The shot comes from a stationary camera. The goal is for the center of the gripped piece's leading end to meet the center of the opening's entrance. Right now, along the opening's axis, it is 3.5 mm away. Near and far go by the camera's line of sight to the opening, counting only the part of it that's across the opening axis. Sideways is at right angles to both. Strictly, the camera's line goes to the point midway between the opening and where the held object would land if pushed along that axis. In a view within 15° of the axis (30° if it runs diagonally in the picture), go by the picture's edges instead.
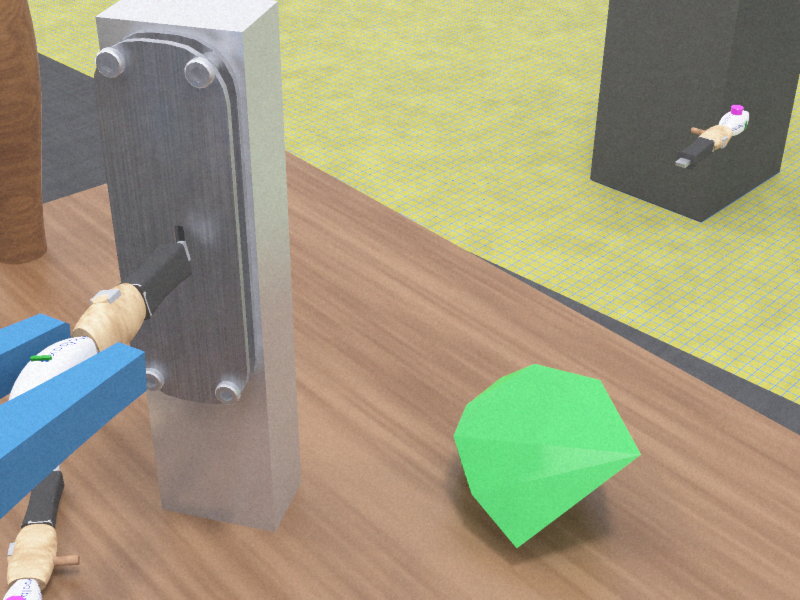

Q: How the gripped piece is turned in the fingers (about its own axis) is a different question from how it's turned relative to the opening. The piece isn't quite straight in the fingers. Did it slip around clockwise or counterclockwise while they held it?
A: It slipped around counterclockwise, 14 degrees.

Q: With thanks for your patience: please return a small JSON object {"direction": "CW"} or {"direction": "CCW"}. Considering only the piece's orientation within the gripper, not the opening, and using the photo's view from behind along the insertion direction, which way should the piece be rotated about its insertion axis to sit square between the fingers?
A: {"direction": "CW"}

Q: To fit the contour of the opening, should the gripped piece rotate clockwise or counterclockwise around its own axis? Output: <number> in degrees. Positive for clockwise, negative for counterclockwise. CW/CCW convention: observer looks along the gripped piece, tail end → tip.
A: +14

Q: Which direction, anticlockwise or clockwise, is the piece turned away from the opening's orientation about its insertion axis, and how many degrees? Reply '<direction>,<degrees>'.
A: anticlockwise,14

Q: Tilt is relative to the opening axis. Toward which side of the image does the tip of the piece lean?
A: Right

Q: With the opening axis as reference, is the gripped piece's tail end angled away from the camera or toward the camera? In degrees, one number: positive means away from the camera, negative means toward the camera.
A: -3

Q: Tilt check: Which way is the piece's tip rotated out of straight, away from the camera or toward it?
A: The tip is rotated 3° away from the camera.
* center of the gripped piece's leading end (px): [184, 250]
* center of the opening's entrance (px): [179, 236]
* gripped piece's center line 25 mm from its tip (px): [137, 297]
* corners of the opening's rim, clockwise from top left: [173, 225], [183, 226], [185, 247], [175, 246]
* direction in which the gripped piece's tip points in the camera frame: [0.26, -0.45, 0.85]
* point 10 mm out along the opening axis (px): [161, 256]
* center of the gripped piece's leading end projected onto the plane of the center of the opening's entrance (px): [190, 243]
